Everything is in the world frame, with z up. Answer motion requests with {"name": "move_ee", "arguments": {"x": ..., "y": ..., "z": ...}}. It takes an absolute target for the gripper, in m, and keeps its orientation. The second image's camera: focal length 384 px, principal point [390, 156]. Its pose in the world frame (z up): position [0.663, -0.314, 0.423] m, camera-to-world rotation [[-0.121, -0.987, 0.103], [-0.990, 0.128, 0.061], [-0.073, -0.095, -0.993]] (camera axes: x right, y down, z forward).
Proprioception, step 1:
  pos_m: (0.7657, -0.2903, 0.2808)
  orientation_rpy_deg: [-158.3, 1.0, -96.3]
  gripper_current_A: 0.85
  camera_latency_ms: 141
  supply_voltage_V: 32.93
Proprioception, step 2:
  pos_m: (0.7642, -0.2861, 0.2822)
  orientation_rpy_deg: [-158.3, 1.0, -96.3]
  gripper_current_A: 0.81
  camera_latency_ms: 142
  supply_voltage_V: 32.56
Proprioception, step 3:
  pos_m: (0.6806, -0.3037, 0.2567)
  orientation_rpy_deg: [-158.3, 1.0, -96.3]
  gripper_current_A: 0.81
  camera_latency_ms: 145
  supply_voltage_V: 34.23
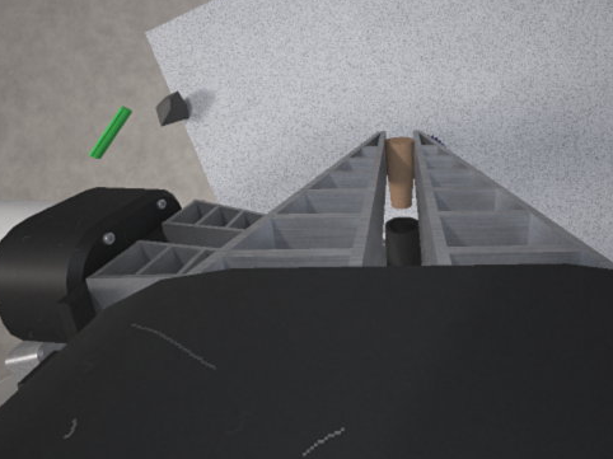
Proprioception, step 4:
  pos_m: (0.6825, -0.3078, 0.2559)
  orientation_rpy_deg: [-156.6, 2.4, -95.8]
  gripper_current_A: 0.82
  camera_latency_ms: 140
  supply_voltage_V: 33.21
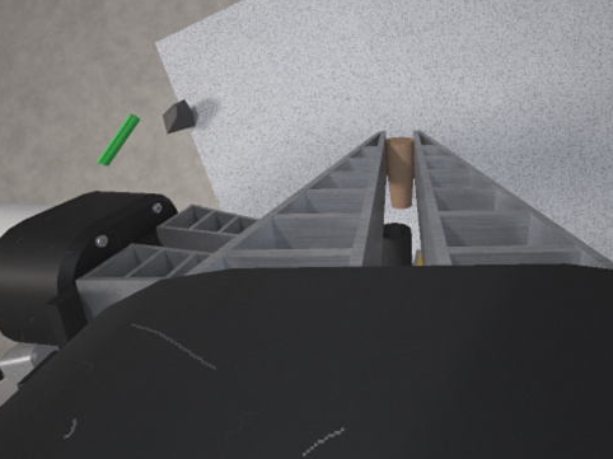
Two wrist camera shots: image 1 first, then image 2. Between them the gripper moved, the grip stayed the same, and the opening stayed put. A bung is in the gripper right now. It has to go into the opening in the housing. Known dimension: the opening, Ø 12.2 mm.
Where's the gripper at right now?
(0.6825, -0.3078, 0.2559)

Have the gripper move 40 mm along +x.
{"name": "move_ee", "arguments": {"x": 0.7225, "y": -0.3078, "z": 0.2559}}
